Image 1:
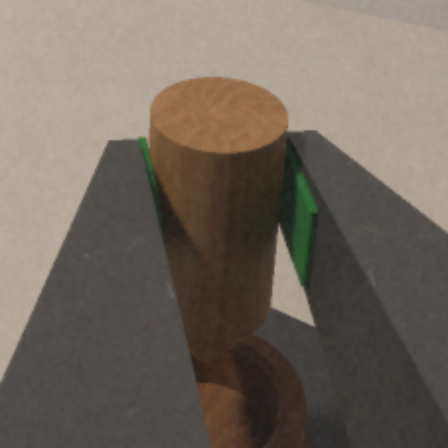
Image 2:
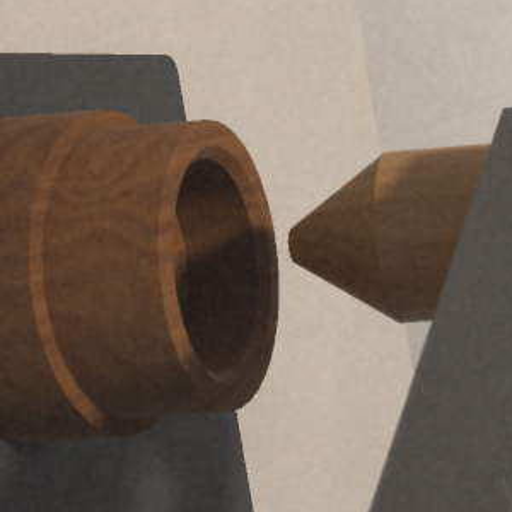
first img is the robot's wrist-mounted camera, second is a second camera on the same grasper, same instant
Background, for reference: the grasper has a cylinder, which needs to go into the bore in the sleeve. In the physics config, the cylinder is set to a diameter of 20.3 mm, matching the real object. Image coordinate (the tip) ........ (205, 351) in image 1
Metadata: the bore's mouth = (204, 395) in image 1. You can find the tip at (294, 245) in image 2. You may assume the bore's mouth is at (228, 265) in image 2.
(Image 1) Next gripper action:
Shift the cylinder 2 mm to the near side. Then guide it straight in.
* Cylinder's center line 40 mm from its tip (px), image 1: (216, 153)
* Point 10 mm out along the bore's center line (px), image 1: (207, 351)
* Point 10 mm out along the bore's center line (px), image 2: (312, 258)
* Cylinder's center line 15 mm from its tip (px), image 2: (419, 235)
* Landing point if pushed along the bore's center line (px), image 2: (232, 250)
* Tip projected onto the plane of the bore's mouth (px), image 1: (203, 384)

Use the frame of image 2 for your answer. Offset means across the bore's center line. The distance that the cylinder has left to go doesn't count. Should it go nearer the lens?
Yes

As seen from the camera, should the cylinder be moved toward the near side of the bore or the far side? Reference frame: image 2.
near
